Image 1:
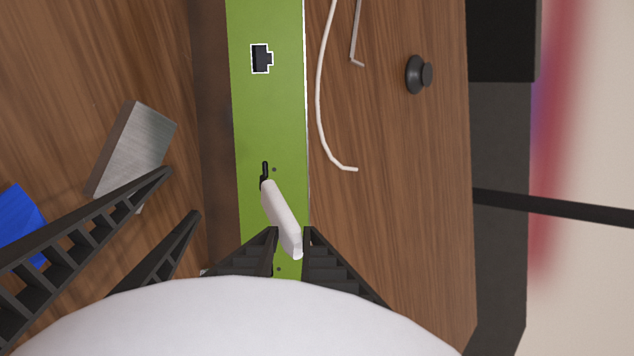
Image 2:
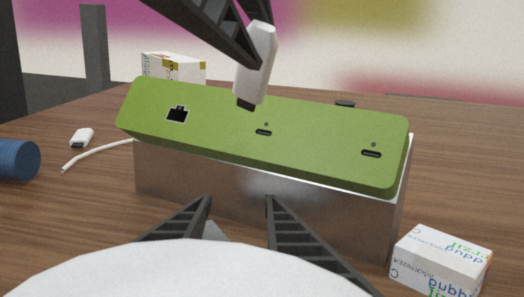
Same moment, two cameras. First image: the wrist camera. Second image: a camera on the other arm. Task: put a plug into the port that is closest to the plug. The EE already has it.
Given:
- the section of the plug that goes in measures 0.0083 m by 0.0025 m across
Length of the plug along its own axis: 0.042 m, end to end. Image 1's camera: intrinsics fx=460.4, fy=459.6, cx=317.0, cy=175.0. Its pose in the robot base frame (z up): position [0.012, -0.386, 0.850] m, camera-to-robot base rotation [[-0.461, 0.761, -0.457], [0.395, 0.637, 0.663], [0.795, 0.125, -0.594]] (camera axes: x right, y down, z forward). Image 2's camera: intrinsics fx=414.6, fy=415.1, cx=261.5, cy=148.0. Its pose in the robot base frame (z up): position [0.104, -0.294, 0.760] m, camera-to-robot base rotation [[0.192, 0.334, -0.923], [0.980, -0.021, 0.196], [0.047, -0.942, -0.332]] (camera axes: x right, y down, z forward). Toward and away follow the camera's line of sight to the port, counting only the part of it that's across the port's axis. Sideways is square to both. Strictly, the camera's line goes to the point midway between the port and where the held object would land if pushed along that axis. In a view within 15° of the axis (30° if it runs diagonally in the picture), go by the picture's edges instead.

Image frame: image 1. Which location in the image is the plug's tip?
[262, 182]
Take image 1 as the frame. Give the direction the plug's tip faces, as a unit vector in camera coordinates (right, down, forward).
[-0.39, -0.56, 0.73]
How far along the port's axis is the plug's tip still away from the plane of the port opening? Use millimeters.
23.7 mm
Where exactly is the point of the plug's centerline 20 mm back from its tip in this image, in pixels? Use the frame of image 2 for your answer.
[253, 73]
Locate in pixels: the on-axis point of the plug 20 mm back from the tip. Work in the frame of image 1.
[277, 211]
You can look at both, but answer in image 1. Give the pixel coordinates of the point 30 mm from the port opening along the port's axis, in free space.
[257, 186]
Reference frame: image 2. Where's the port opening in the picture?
[263, 132]
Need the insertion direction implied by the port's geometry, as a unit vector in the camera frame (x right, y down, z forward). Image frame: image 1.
[0.00, -0.23, 0.97]
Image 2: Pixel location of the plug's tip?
[245, 107]
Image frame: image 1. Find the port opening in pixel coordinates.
[265, 169]
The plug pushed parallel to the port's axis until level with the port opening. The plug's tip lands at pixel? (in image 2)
[264, 130]
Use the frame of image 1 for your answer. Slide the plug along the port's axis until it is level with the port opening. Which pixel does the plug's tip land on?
[267, 169]
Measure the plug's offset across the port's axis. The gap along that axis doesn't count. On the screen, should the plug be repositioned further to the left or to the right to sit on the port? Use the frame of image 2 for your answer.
It should be repositioned further to the left.
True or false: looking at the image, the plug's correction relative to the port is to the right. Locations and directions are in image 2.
False
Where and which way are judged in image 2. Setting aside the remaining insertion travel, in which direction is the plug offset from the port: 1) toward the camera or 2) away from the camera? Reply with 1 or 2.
2
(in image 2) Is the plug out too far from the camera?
Yes
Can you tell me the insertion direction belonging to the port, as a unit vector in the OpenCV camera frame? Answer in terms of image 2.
[0.34, 0.36, 0.87]
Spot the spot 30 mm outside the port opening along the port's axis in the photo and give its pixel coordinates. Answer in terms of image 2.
[238, 103]
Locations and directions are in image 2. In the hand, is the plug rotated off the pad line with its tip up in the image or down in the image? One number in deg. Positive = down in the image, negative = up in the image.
+23
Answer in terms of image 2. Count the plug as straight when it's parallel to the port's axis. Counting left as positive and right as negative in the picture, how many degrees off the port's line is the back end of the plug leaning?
-32°
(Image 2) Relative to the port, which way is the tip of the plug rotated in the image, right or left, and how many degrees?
Left, 32 degrees
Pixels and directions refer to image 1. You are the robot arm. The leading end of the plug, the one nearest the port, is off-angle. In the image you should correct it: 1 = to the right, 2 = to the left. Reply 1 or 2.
1
